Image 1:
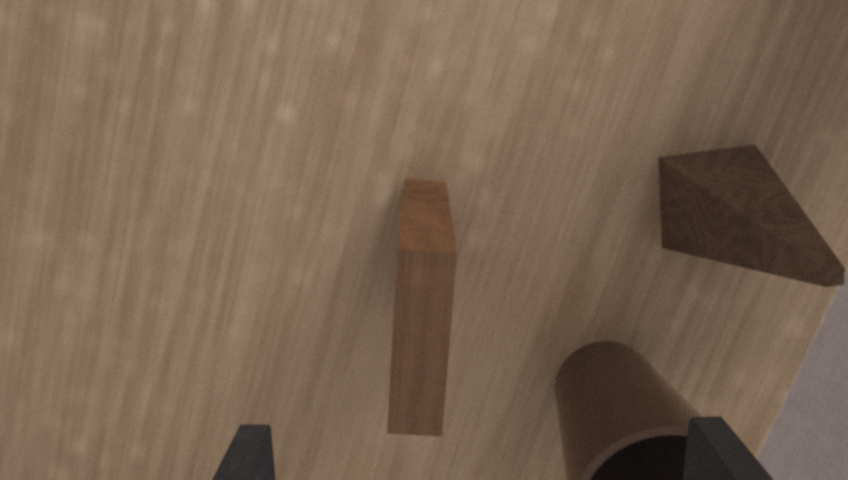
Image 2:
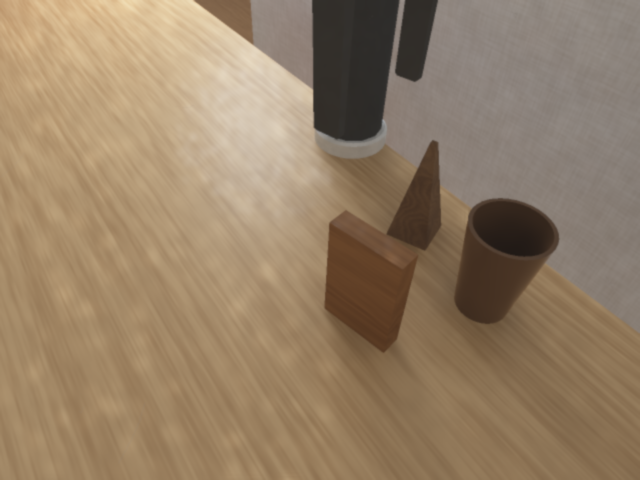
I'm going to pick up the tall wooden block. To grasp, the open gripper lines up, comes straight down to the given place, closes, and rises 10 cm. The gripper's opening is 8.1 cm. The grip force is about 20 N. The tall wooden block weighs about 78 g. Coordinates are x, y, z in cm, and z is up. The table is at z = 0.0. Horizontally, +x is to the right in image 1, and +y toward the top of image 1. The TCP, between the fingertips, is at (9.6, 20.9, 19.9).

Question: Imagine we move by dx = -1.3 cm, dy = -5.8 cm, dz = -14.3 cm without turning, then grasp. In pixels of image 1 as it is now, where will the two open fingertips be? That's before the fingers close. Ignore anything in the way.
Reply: (318, 379) and (518, 376)

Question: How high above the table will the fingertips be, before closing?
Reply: 5.7 cm

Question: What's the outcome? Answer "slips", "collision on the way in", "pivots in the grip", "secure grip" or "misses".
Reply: secure grip
